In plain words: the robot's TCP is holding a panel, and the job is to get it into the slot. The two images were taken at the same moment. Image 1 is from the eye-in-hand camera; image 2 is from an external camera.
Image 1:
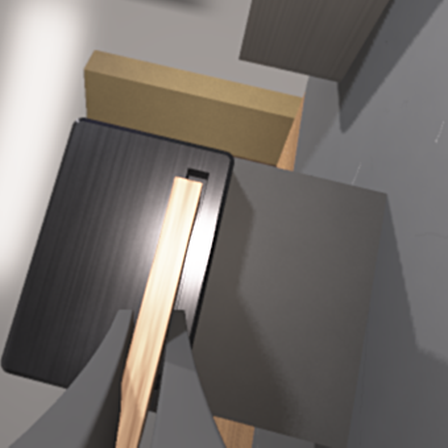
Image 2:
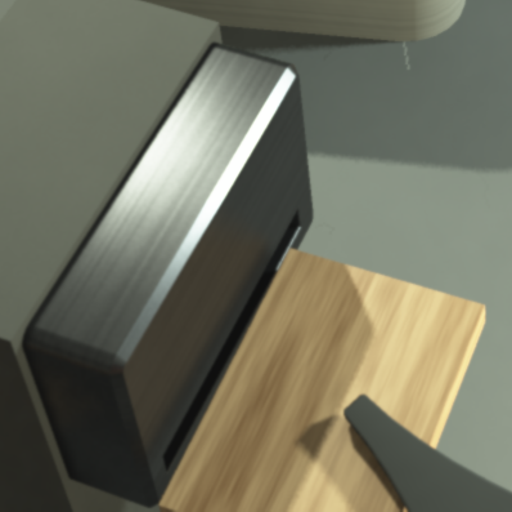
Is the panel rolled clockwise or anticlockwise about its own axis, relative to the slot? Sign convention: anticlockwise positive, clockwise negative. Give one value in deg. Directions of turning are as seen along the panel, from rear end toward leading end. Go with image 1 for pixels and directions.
0
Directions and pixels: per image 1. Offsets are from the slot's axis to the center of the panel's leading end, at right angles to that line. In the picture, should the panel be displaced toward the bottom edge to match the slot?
No
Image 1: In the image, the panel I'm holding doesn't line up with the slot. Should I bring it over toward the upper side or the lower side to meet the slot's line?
upper
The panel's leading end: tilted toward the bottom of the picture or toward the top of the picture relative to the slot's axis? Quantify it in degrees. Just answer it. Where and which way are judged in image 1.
1 deg down
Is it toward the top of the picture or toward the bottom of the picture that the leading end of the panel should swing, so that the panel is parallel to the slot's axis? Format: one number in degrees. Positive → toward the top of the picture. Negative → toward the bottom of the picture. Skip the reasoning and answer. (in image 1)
1
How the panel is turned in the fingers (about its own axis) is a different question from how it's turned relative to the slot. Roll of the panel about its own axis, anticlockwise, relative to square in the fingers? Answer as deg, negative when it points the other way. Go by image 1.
-14
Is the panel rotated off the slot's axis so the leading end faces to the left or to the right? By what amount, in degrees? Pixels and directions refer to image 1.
0 deg
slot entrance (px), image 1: [173, 274]
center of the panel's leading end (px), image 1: [163, 309]
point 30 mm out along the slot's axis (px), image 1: [167, 280]
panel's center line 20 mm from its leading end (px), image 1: [158, 316]
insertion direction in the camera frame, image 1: [0.00, 0.22, 0.98]
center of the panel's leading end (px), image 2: [229, 376]
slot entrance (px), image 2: [236, 333]
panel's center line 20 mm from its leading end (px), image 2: [317, 404]
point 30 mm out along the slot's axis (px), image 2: [365, 376]
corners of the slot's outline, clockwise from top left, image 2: [298, 208], [300, 227], [167, 472], [163, 456]
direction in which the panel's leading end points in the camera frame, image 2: [-0.94, -0.24, 0.24]
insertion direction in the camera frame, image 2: [-0.93, -0.25, 0.26]
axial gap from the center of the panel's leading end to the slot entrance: 3 mm
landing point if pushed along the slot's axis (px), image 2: [215, 371]
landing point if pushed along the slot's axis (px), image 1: [163, 307]
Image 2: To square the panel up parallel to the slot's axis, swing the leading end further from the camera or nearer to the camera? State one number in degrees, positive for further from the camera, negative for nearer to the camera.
1
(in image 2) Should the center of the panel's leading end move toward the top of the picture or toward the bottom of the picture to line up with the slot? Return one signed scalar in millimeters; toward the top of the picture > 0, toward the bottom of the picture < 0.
9
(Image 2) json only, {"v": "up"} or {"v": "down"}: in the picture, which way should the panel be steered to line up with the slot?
{"v": "up"}
